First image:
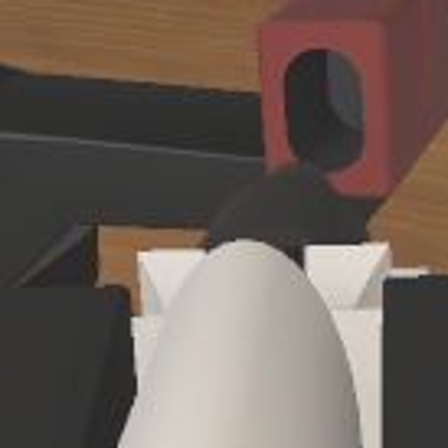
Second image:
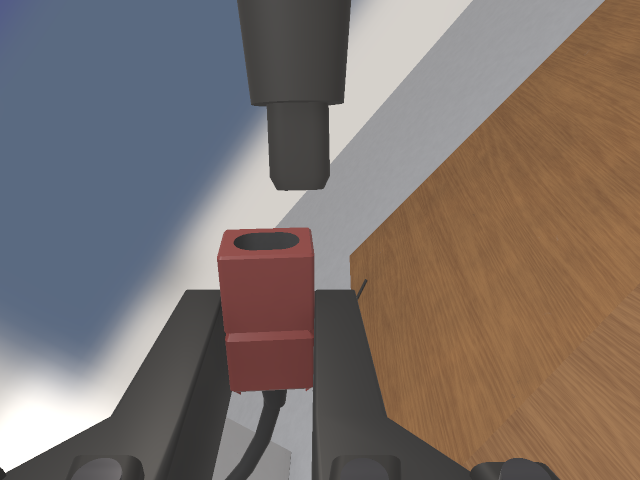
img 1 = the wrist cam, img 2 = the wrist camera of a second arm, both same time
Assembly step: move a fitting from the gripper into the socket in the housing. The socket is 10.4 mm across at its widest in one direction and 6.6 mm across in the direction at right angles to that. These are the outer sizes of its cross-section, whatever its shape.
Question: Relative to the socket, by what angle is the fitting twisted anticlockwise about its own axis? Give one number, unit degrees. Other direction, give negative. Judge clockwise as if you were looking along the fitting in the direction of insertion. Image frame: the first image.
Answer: -1
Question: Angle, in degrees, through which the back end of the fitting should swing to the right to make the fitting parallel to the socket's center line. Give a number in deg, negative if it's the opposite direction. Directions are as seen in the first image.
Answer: -14
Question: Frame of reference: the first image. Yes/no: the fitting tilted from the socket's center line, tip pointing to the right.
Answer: No
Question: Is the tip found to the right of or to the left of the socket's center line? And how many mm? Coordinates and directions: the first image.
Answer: 1 mm right
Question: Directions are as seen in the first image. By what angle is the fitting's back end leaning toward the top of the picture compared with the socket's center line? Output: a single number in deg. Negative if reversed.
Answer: 1
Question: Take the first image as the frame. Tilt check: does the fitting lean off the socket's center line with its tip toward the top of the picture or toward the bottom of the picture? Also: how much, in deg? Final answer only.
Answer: 1° down
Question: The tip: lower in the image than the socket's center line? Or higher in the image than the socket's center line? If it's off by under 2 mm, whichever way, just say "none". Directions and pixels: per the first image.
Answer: Lower
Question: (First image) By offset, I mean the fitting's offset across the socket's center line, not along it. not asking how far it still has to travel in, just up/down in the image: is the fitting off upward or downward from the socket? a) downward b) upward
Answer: a
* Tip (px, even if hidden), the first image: (301, 210)
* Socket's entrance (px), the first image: (323, 111)
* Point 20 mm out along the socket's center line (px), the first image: (242, 190)
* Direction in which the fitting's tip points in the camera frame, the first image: [-0.01, -0.29, 0.96]
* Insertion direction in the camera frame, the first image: [0.22, -0.30, 0.93]
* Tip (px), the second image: (300, 189)
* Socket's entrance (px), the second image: (266, 240)
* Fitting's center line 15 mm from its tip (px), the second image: (297, 86)
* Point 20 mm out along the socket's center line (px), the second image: (259, 112)
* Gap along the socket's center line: 8 mm
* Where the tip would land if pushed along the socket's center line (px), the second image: (301, 239)
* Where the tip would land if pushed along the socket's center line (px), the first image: (331, 176)
